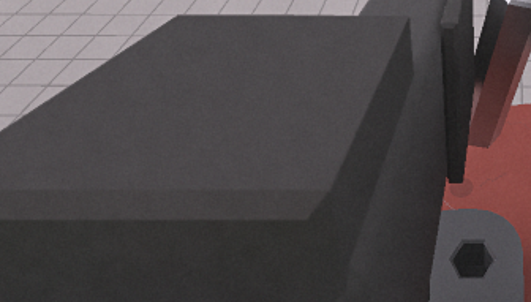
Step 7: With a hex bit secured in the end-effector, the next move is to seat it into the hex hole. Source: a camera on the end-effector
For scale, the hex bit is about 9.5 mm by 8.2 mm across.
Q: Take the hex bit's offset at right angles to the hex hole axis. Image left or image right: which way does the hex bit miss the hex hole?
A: Image right

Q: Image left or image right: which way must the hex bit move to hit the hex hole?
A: Image left

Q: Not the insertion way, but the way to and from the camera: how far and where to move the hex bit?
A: 5.4 mm closer to the camera

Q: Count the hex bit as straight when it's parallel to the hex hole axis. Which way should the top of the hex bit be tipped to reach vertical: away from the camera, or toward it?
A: away

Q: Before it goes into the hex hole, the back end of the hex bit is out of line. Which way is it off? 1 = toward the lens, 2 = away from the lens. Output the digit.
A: 1

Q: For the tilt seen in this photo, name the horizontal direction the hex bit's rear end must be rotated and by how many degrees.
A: Left, 14°

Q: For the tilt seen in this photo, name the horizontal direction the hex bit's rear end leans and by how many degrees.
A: Right, 14°

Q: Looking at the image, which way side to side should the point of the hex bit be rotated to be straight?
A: Right
